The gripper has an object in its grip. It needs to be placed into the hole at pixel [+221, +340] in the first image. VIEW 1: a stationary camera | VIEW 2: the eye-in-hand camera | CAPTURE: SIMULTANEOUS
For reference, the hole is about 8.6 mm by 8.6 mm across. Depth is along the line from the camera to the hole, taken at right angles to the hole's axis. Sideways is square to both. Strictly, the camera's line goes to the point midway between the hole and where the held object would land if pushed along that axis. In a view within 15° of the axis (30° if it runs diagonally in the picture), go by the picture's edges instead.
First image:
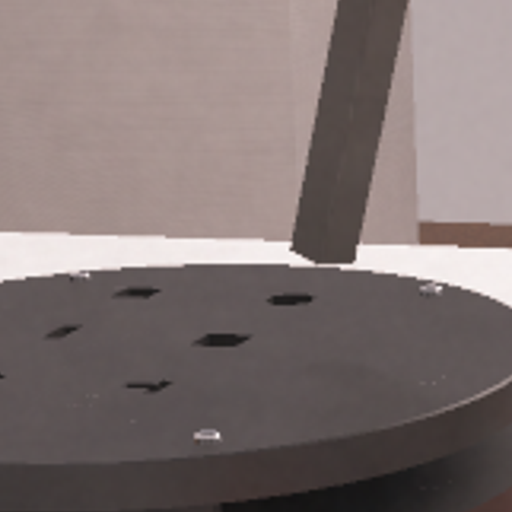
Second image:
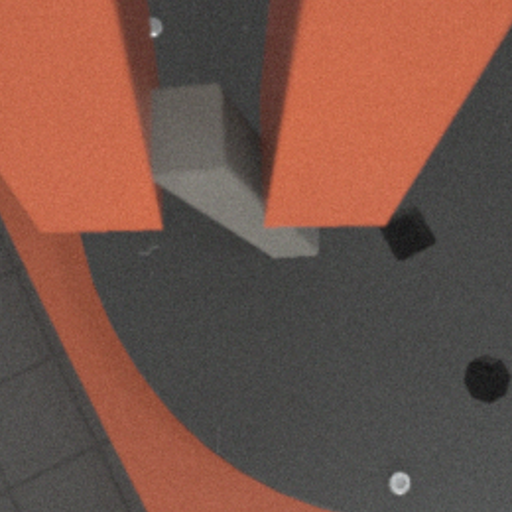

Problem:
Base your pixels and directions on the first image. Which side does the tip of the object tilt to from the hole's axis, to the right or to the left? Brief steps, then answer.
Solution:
Tip at (322, 256)
30 mm back along its center line: (356, 81)
If it were straight, that would be at (314, 76)
The difference has a component of 41.8 px to the right
At about 6.2 px/mm, that's 41.8 / 6.2 = 6.7 mm
Its back end leans asin(6.7 / 30) = 13° that way, so its tip points to the left
Final answer: left
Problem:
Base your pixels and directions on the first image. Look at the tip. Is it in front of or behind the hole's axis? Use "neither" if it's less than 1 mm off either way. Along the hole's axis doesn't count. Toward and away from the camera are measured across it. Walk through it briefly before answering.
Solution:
The first image: tip at (322, 256), hole at (221, 340)
The second image: tip at (294, 232), hole at (407, 232)
Let g be the gap along the axis, d the offset away from the first image's camera, and s the offset to the right in the first image
s ≈ 17.7 mm
In the first image it looks 13.0 mm out along the axis: 0.97 g + 0.24 d = 13.0
In the second image it looks -15.3 mm across the axis (right is positive): 1.0 d - 0.03 s = -15.3
Solving: g = 17.1 mm, d = -14.8 mm
Final answer: in front
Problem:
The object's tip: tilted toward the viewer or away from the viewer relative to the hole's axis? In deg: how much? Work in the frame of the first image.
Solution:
away, 5°
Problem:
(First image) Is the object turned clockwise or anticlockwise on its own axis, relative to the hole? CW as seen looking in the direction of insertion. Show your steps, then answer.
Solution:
Across its tip, its midline runs from (303, 257) to (340, 254)
Matched to the hole, that would run from (312, 261) to (331, 251)
So it's rolled about 26° clockwise
Final answer: clockwise
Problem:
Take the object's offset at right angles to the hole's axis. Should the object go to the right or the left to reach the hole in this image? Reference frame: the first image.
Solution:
The left
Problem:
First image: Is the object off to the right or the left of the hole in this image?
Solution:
The right
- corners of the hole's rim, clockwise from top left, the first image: (188, 345), (209, 333), (254, 335), (234, 347)
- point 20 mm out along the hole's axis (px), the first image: (215, 227)
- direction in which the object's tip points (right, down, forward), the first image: [-0.15, 0.92, 0.37]
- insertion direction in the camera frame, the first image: [0.07, 0.96, 0.27]
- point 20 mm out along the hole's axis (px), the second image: (428, 203)
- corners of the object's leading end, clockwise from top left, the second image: (268, 209), (317, 206), (319, 255), (270, 257)
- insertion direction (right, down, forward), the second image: [-0.02, 0.17, 0.99]
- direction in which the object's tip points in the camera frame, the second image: [0.20, 0.05, 0.98]
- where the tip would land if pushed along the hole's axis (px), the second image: (287, 254)
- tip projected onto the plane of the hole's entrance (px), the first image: (326, 355)
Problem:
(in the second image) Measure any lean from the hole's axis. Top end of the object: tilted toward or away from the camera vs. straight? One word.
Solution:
toward
